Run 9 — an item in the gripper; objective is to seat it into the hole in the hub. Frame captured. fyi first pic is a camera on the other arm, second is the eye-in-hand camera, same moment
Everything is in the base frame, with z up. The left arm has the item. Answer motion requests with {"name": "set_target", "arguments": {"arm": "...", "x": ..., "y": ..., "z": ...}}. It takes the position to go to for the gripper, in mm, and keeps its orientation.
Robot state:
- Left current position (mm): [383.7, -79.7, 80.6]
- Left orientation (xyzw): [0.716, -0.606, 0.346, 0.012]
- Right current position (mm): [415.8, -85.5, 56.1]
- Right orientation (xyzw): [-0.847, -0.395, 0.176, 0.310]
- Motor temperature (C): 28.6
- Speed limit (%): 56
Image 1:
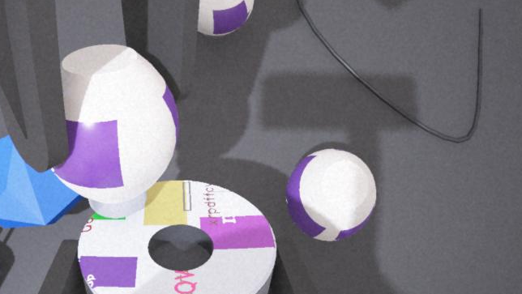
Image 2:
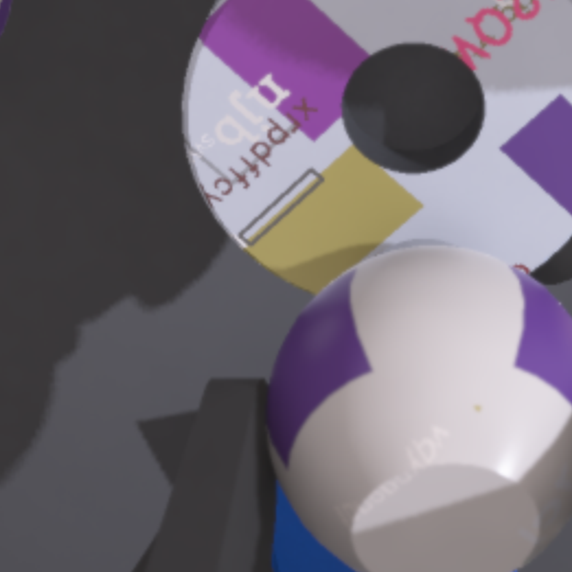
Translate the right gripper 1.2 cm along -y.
{"name": "set_target", "arguments": {"arm": "right", "x": 415.8, "y": -97.5, "z": 56.1}}
